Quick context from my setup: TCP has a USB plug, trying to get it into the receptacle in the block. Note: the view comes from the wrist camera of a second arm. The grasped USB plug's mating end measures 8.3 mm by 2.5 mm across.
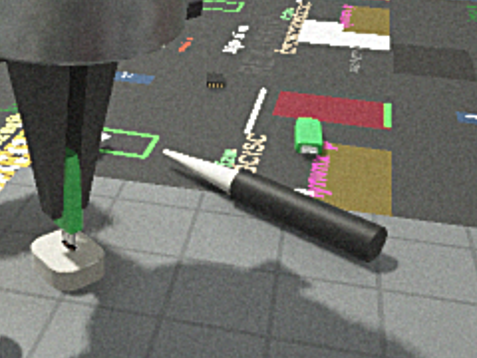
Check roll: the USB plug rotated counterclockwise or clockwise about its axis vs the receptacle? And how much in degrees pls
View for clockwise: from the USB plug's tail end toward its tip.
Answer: Unclear from this view: somewhere between 23° clockwise and 17° counterclockwise. I'd look again from closer, or from another side.
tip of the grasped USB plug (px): [68, 240]
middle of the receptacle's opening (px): [69, 245]
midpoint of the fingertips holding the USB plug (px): [64, 210]
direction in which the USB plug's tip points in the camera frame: [0.00, 0.80, 0.60]
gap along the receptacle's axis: 2.4 mm
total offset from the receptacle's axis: 0.1 mm
